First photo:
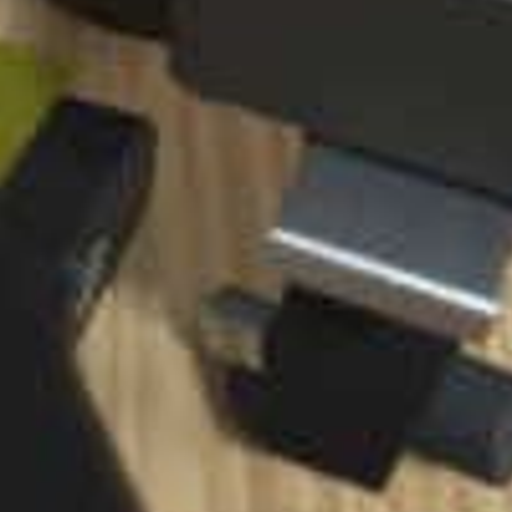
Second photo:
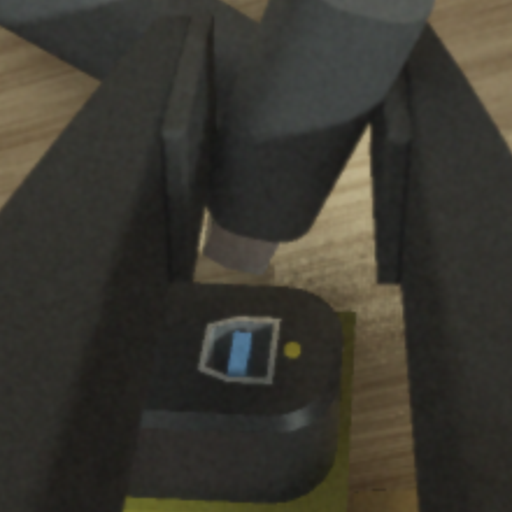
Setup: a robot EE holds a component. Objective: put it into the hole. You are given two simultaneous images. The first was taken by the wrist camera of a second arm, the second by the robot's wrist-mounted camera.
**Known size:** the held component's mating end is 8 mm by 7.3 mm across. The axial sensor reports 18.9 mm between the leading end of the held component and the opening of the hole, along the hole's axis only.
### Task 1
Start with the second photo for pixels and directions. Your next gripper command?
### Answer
Swing the component's tail end 15° left and 15° away from the camera, pivoting on its leading end. Twist it 3° clockwise, as seen from its tail end. Then slide it straight in.
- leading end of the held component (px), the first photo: [214, 312]
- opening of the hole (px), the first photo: [92, 274]
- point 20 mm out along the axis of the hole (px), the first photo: [221, 314]
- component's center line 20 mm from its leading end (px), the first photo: [333, 360]
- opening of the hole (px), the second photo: [239, 348]
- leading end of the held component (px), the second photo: [235, 239]
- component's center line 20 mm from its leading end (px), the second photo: [281, 140]
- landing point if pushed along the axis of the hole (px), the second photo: [239, 347]
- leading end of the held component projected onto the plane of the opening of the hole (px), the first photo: [92, 274]
